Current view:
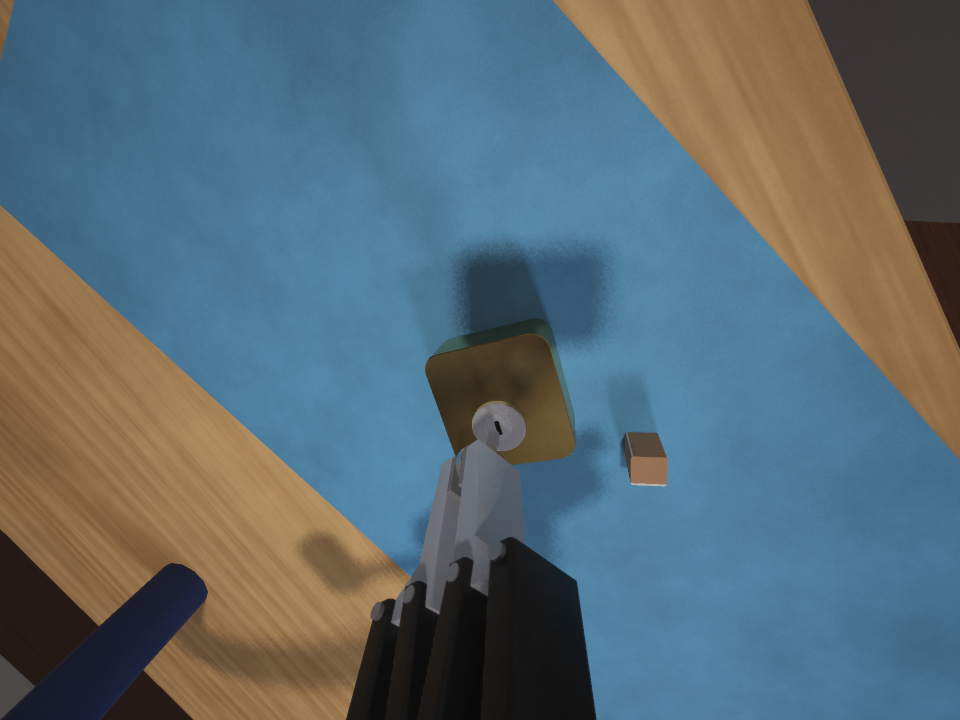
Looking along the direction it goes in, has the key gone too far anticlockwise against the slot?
Yes
